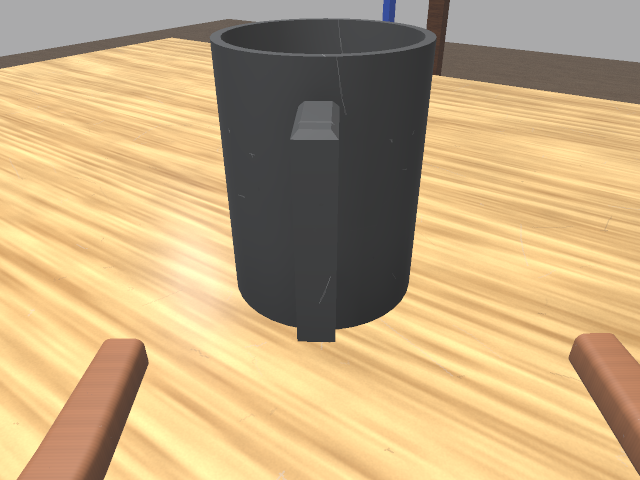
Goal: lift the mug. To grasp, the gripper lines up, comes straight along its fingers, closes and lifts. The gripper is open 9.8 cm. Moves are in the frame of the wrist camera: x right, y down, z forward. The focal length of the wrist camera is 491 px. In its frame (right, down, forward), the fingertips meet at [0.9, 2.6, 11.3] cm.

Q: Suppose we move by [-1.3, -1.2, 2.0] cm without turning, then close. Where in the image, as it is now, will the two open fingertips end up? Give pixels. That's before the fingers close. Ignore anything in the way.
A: [122, 292] and [484, 288]

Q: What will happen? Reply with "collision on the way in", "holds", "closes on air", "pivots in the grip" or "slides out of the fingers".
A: closes on air

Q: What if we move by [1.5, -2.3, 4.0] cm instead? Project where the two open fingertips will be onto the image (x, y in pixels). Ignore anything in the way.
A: [239, 249] and [553, 246]

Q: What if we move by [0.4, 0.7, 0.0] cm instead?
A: [163, 384] and [588, 379]
